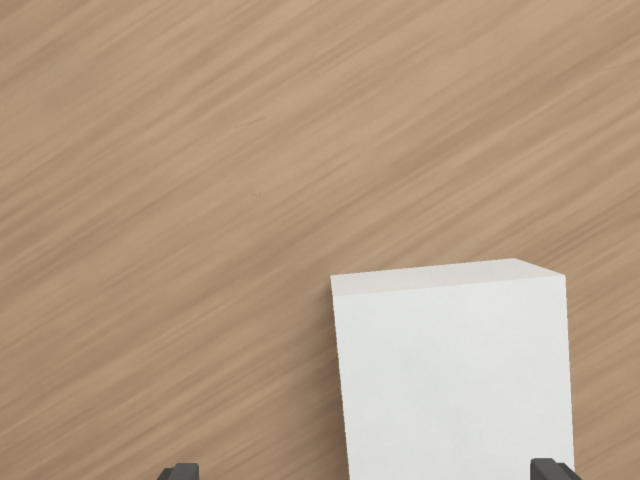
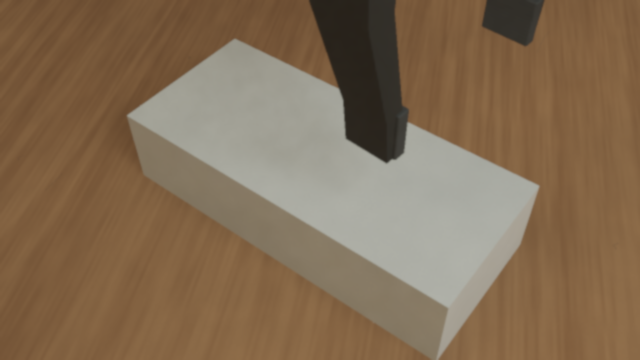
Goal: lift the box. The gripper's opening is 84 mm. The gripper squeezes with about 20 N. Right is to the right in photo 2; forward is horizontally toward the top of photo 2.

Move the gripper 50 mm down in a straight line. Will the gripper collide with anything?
Yes
